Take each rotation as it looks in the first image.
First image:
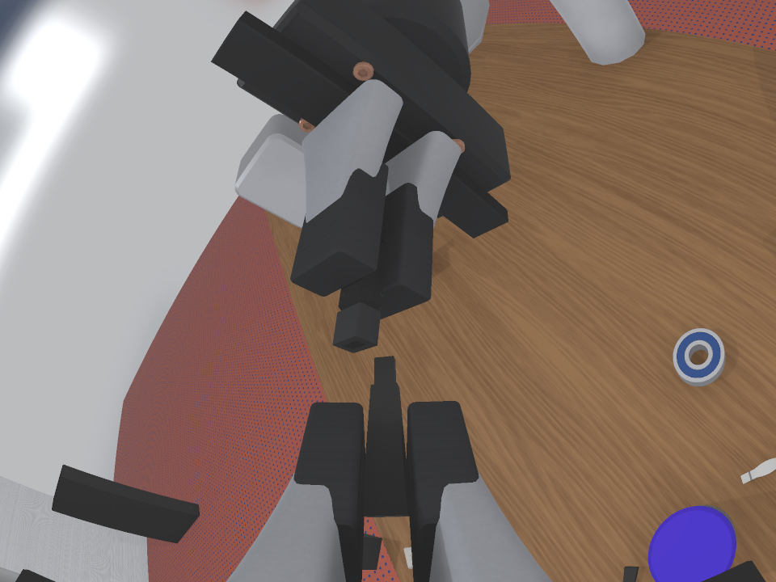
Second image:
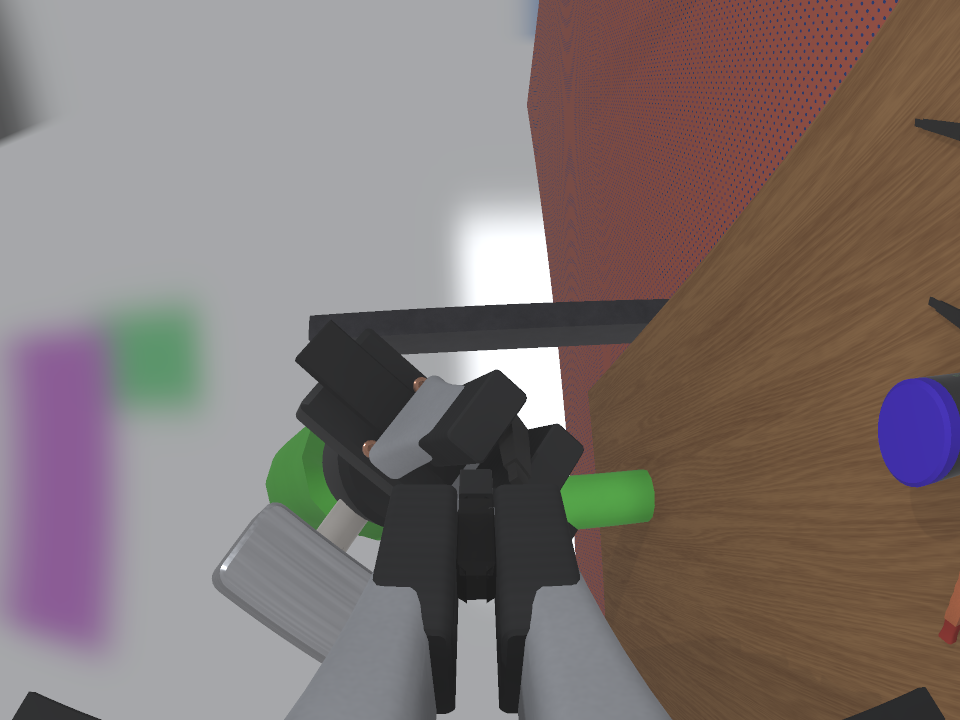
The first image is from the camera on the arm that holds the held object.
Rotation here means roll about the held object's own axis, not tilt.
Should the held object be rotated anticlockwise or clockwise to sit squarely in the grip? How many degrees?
Clockwise, 12 deg
